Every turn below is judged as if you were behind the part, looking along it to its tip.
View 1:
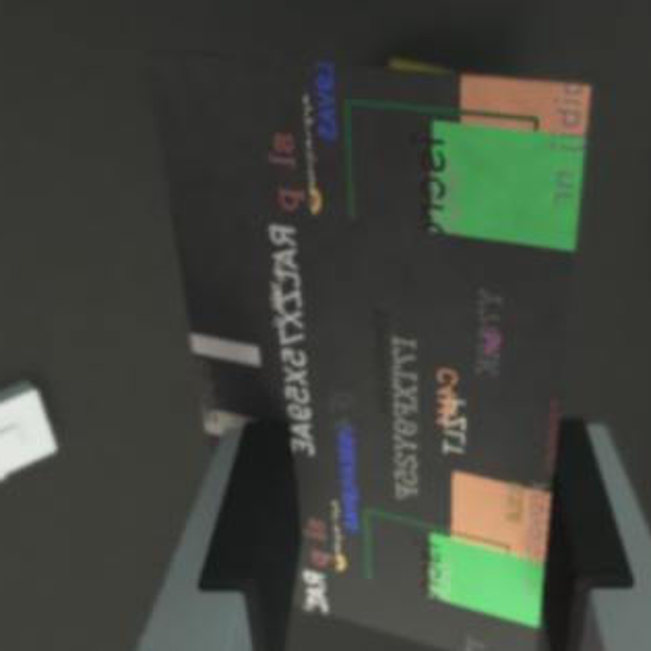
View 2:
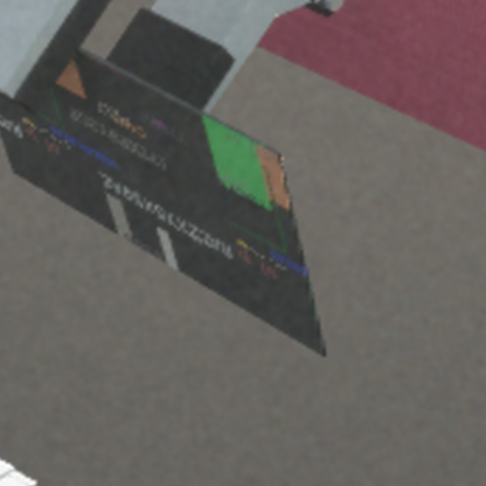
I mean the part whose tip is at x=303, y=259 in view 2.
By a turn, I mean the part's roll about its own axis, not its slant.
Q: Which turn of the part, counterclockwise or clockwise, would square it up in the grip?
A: clockwise

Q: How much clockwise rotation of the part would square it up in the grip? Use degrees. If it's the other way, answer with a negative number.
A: 23
